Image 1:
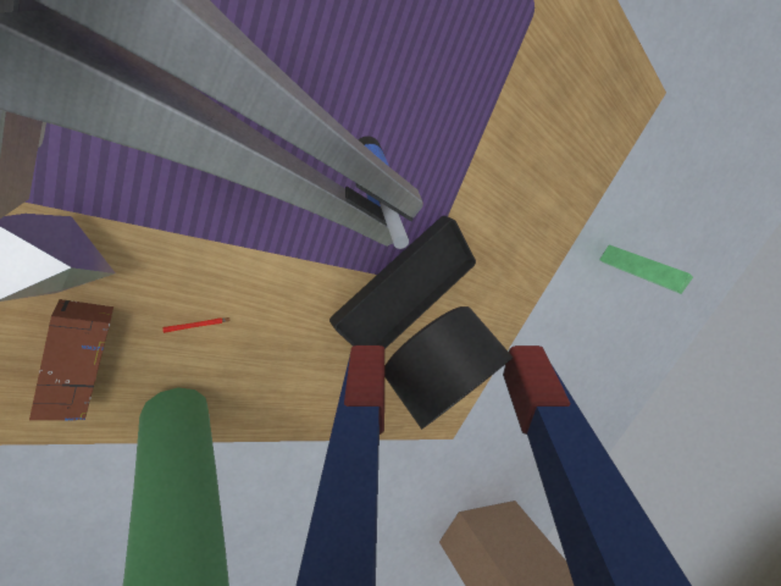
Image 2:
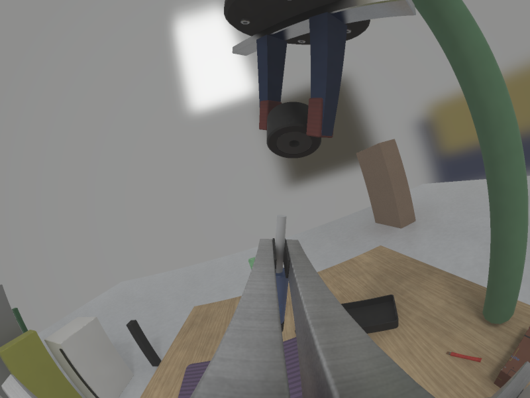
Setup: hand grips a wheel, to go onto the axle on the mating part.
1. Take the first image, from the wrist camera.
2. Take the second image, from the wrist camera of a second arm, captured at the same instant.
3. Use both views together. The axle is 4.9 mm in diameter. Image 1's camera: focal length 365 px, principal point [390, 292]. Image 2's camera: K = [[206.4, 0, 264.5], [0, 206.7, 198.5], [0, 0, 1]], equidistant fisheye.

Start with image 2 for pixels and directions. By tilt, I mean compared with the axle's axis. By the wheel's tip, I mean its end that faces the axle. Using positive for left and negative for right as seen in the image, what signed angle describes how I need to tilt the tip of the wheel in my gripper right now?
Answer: 4°
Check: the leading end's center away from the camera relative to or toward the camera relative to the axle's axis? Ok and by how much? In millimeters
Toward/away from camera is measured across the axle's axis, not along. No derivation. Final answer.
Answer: Away, 2.3 mm
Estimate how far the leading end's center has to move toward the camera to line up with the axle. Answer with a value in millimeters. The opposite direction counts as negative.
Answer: 2.3
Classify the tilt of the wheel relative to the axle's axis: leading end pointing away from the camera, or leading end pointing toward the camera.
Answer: Toward
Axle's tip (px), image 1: [401, 242]
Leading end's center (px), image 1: [425, 340]
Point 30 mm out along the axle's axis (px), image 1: [426, 309]
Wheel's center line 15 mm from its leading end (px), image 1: [464, 389]
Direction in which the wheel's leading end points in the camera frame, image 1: [-0.58, -0.74, 0.35]
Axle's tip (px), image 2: [281, 215]
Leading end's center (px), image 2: [294, 143]
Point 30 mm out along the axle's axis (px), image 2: [284, 154]
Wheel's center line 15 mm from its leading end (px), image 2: [292, 122]
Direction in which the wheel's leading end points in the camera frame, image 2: [-0.02, 0.92, -0.40]
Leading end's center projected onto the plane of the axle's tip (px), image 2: [290, 215]
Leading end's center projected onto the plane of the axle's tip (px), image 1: [396, 255]
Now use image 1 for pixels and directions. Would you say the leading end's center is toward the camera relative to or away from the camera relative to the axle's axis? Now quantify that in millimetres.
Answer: Away, 4.2 mm
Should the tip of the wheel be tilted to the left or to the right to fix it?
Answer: The tip should be tilted to the right.
